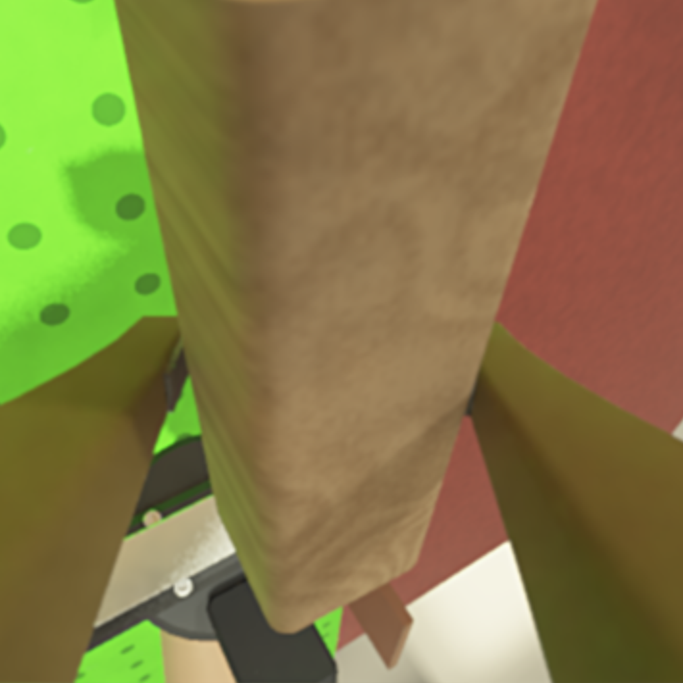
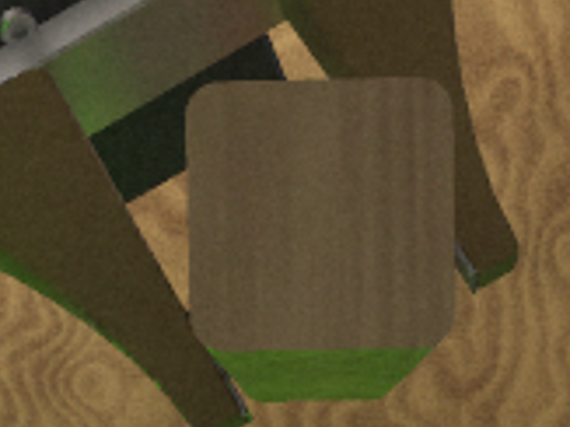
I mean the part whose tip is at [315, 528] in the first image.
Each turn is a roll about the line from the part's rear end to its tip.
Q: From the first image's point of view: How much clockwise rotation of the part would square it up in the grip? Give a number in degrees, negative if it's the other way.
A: 29
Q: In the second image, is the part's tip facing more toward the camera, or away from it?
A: toward
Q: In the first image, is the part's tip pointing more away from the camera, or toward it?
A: away
